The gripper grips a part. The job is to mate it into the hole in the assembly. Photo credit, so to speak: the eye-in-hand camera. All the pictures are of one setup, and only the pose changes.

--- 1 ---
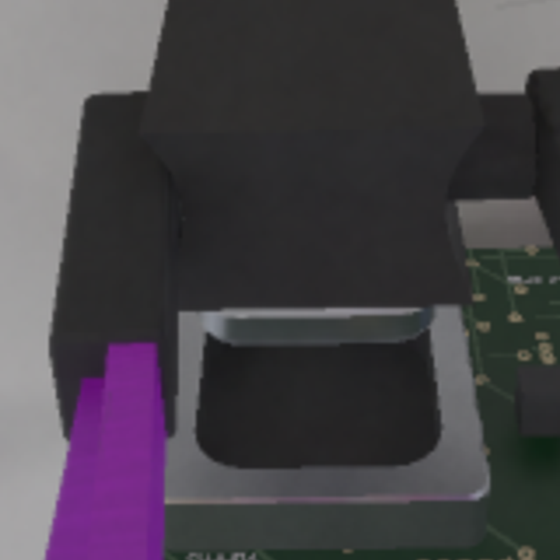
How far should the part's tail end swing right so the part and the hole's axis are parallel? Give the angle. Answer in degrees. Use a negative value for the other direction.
0
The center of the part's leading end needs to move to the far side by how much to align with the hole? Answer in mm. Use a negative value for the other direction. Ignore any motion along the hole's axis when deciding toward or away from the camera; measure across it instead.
0.0
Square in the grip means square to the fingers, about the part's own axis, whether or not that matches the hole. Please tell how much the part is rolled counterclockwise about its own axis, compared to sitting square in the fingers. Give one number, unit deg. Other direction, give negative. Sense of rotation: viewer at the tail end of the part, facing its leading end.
-4
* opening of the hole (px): (317, 377)
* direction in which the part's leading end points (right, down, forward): [0.03, 0.86, 0.51]

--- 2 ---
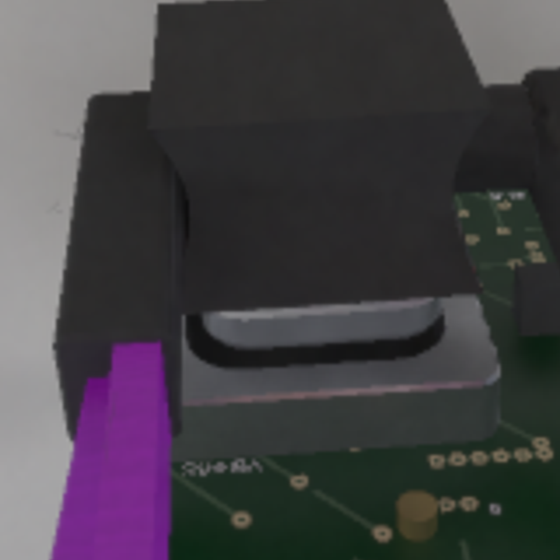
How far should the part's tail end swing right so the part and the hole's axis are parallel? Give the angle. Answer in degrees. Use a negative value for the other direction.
0
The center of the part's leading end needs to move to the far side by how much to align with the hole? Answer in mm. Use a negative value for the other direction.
1.0
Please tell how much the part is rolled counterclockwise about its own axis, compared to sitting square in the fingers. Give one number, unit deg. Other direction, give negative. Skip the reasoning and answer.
0
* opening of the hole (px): (310, 283)
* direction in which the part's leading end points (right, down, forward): [0.04, 0.88, 0.46]

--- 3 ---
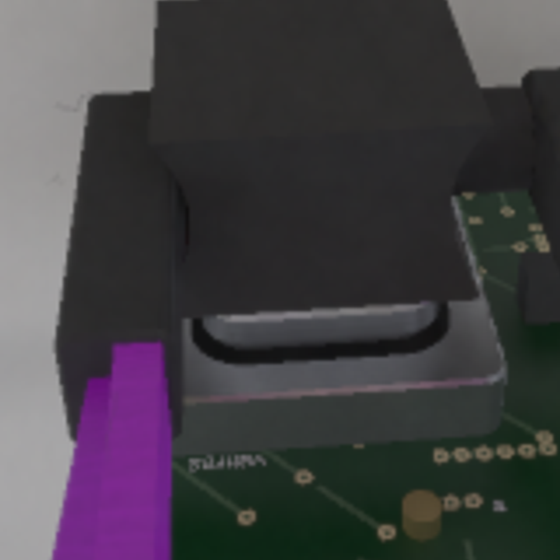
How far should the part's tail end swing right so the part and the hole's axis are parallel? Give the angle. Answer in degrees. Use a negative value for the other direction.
0
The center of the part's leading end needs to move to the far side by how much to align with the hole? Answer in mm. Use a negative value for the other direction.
0.0
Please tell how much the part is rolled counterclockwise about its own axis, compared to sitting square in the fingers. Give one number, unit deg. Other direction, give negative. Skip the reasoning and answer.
0
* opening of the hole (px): (314, 273)
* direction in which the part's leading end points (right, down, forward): [0.03, 0.85, 0.52]

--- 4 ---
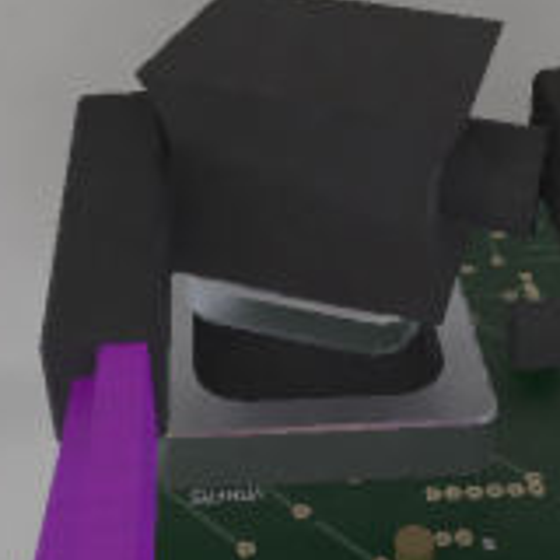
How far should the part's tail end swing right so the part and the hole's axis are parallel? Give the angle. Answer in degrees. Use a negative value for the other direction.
-3
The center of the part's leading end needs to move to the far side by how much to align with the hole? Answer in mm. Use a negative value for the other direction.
3.8
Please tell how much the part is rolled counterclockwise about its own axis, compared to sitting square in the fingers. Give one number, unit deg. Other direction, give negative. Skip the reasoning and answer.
-20
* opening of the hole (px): (313, 315)
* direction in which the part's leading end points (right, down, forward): [-0.05, 0.91, 0.41]

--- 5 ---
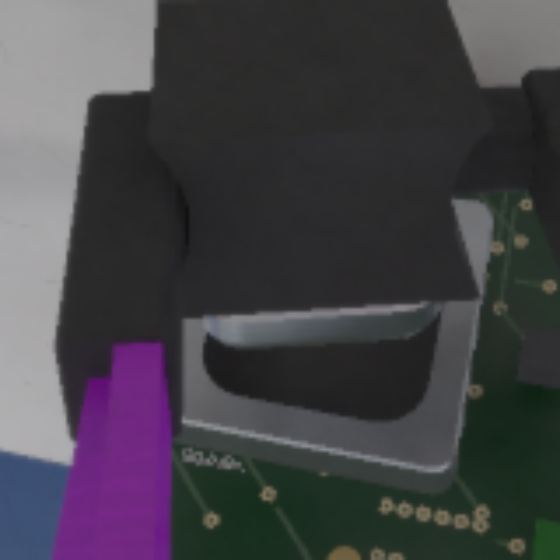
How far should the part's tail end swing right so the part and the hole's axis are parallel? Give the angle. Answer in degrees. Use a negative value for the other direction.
-5
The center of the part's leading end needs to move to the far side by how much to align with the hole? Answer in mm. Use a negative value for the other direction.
3.7
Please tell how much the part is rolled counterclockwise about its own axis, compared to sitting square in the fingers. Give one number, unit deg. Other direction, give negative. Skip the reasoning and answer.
0
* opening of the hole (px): (328, 303)
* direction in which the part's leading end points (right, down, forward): [0.03, 0.85, 0.52]

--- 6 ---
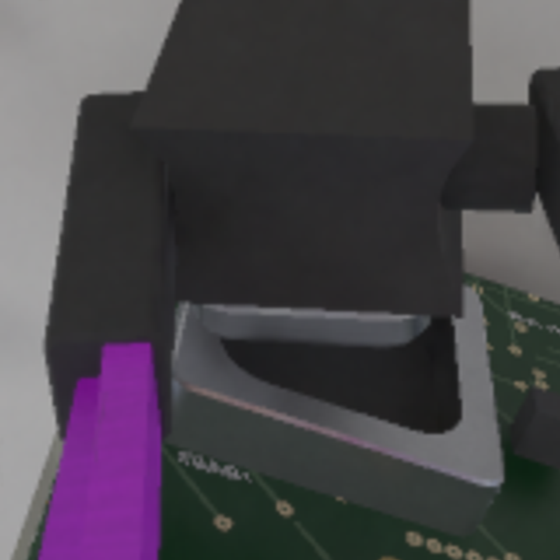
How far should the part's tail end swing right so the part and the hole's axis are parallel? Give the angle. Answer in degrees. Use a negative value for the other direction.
19
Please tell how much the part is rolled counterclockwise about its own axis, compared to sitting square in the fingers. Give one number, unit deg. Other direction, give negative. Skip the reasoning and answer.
-10
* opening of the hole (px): (344, 328)
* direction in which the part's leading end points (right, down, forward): [0.03, 0.85, 0.52]

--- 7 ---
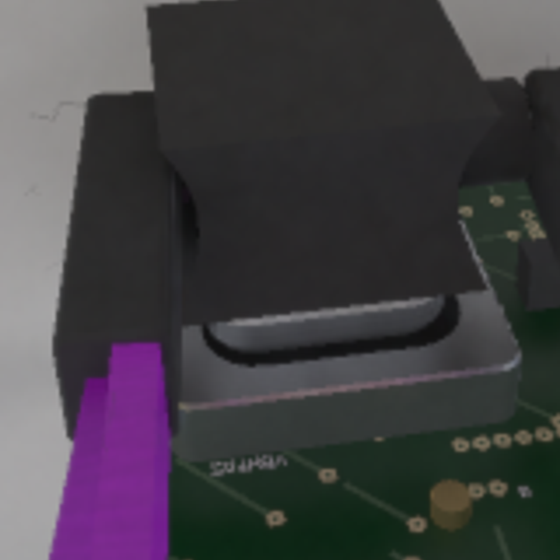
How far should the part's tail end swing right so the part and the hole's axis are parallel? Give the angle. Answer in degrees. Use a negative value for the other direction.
0
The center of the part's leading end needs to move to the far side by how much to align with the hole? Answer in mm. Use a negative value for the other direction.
0.0
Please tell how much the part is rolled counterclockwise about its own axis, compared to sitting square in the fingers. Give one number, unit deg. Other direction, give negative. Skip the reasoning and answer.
5
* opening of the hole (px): (319, 270)
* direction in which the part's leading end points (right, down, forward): [0.03, 0.85, 0.52]

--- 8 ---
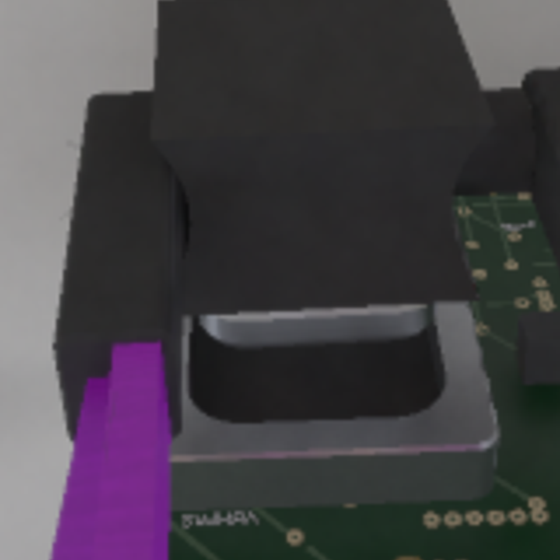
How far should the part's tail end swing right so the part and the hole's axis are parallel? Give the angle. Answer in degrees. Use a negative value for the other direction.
-1
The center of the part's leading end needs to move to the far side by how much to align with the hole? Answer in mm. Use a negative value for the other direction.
-2.4
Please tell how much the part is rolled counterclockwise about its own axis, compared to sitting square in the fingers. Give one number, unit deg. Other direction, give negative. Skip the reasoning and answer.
0
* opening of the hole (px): (313, 328)
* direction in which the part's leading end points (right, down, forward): [0.02, 0.86, 0.52]
